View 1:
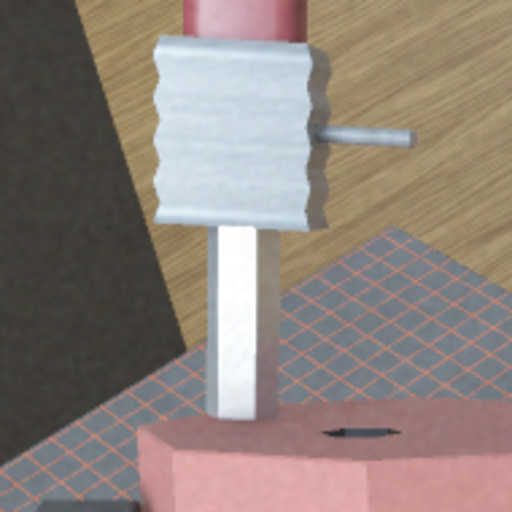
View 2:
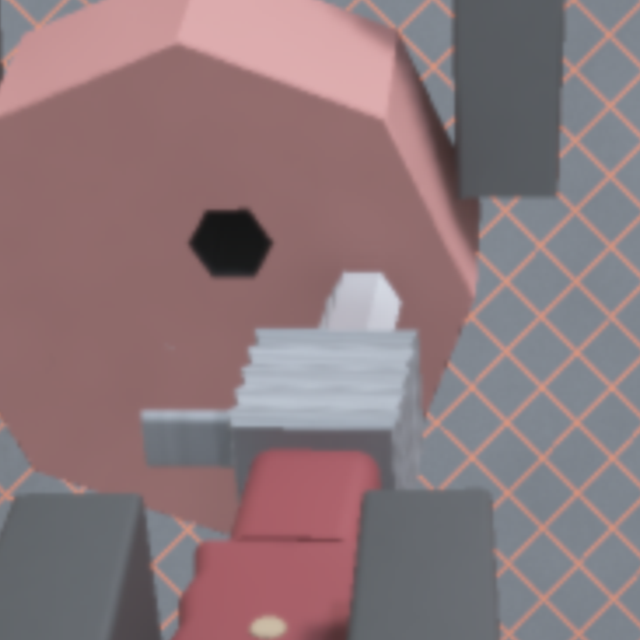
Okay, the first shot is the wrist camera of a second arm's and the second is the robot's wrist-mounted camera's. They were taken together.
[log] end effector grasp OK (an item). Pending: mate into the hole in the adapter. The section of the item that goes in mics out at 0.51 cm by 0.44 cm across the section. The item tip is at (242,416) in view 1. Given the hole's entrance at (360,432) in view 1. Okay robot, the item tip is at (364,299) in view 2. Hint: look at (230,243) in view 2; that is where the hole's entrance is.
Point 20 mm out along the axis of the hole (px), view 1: (350,131)
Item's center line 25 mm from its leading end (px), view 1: (245,47)
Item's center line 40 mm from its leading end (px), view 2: (282,620)
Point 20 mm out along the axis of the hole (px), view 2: (197,382)
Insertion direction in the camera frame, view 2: [-0.01, -0.57, 0.82]
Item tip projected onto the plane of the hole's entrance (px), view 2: (364,295)
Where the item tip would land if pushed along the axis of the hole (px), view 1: (242,425)
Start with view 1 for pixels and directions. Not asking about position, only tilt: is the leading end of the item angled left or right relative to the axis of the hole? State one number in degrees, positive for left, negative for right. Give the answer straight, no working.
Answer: 3
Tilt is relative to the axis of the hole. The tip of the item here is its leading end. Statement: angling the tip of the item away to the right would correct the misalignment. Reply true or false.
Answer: true
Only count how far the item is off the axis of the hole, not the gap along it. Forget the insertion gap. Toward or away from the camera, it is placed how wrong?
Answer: Too far away from the camera
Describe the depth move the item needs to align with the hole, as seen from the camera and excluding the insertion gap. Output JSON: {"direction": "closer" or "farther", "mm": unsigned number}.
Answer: {"direction": "closer", "mm": 5.4}
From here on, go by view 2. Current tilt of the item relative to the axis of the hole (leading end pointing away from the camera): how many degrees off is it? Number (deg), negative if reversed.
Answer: -1
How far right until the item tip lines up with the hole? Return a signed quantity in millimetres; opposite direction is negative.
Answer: -9.6
